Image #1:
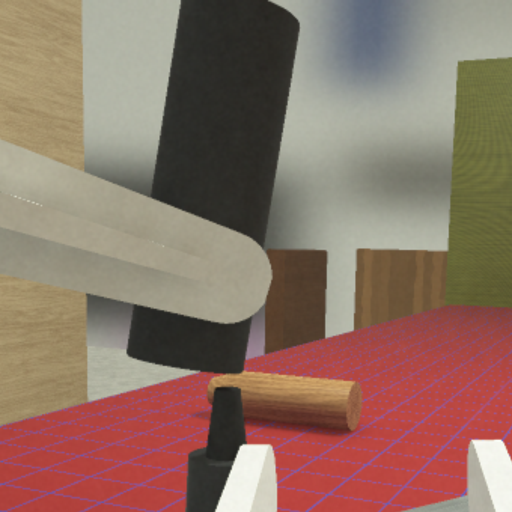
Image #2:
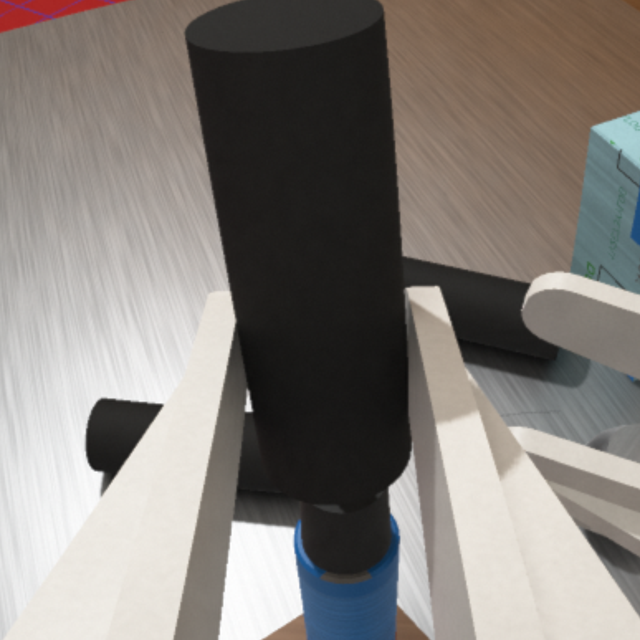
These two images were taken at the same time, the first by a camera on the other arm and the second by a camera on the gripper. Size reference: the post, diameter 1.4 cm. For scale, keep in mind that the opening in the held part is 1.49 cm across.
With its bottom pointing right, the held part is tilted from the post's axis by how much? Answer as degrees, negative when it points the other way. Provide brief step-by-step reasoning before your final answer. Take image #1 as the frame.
Bottom at (185, 363)
50 mm back along its center line: (236, 46)
If it were straight, that would be at (186, 33)
The difference has a component of 49.9 px right
At about 6.63 px/mm, that's 49.9 / 6.63 = 7.5 mm
Its rear end leans asin(7.5 / 50) = 9° that way, so its bottom points left
Final answer: -9
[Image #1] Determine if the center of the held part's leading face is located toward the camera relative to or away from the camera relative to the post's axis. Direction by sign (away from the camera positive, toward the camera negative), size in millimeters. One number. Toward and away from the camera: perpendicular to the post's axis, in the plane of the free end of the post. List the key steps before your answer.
Image #1: bottom at (185, 363), post at (227, 388)
Image #2: bottom at (336, 451), post at (340, 428)
Let g be the gap along the axis, d the offset away from image #1's camera, and s the offset to the right in image #1
s ≈ -6.8 mm
In image #1 it looks 3.9 mm out along the axis: 0.98 g + 0.18 d = 3.9
In image #2 it looks -0.7 mm across the axis (right is positive): -0.98 d + 0.2 s = -0.7
Solving: g = 4.1 mm, d = -0.7 mm
Final answer: -0.7
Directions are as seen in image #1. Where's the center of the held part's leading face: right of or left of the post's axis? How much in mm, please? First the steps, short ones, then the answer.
Bottom at (185, 363), post at (227, 388)
Gap along the axis ≈ 4.1 mm
Pushed straight on, it lands at (185, 389)
Its miss has a component of 42.5 px left
Scale that way ≈ 6.27 px/mm
Offset = 42.5 / 6.27 = 6.8 mm
Final answer: 6.8 mm left
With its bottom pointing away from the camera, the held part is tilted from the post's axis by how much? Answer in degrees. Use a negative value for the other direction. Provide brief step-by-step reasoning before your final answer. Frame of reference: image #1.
If it were straight, the held part would be seen about 81° from end-on
It's seen about 85° from end-on
Its rear end leans 85 - 81 = 4° away from the camera, so its bottom points toward the camera
Final answer: -4
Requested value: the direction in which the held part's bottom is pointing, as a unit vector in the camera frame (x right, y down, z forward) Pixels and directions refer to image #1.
[-0.17, 0.98, 0.06]
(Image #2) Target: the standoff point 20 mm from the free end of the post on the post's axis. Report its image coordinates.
(333, 322)
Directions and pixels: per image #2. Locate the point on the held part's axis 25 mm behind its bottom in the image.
(317, 284)
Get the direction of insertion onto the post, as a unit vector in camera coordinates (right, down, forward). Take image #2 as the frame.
[0.11, 0.79, 0.60]
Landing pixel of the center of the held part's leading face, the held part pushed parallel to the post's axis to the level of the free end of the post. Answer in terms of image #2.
(337, 470)
